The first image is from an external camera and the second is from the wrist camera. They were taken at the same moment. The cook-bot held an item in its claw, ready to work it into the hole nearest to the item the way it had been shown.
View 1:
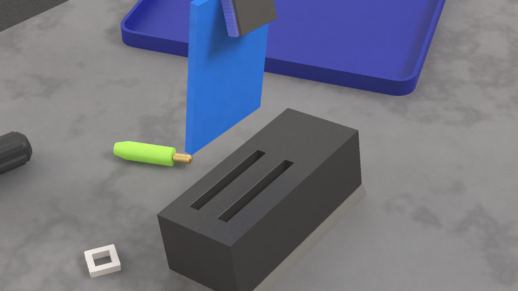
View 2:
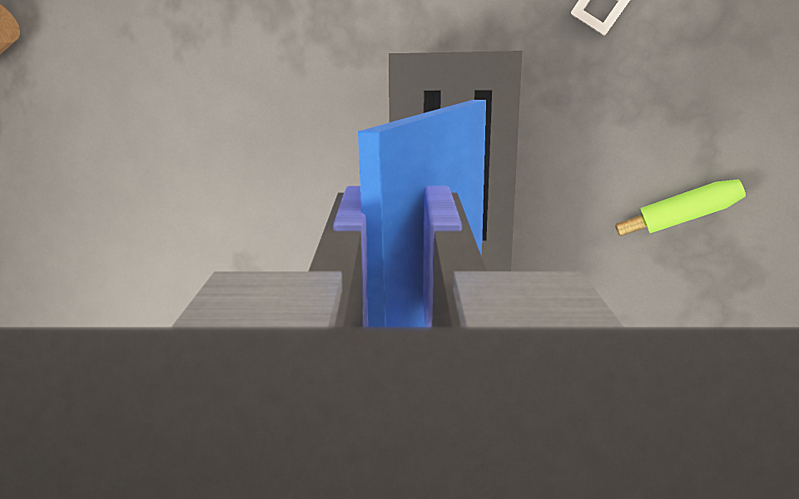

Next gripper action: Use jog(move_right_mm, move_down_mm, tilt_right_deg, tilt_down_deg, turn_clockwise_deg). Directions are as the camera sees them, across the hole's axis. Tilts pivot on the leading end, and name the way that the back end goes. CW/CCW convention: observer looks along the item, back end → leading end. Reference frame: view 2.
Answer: jog(-0.1, -2.2, 11, -4, 0)
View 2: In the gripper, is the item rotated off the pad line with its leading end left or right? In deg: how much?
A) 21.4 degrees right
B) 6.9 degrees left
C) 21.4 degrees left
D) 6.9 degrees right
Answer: A
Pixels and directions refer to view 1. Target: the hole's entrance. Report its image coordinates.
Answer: [228, 178]
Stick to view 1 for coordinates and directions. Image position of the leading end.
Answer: [223, 128]
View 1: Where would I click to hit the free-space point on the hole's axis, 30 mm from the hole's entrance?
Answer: [220, 128]
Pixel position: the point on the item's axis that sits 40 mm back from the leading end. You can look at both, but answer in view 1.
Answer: [228, 59]
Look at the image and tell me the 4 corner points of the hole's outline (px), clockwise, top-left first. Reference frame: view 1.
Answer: [188, 206], [257, 149], [266, 152], [198, 210]
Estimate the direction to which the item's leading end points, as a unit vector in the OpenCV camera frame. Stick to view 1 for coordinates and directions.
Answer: [-0.08, 0.78, 0.63]
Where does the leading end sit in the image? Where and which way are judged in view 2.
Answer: [477, 186]
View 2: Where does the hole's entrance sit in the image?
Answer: [480, 168]
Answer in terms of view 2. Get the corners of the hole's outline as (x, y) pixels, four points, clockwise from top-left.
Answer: [474, 90], [492, 90], [486, 241], [470, 240]
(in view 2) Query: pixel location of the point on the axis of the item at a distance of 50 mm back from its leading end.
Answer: [425, 230]
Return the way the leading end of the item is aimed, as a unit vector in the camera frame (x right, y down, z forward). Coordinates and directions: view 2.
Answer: [0.36, -0.31, 0.88]
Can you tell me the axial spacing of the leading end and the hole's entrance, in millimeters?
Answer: 28.5 mm
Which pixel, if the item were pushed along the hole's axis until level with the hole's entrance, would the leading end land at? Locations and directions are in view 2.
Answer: [480, 174]
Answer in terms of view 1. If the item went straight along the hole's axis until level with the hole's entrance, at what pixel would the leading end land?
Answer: [231, 176]
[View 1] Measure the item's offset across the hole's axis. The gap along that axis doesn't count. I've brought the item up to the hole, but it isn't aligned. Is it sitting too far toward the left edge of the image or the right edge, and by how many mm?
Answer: The right edge, 1.5 mm
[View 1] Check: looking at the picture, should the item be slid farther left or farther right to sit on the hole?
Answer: Farther left
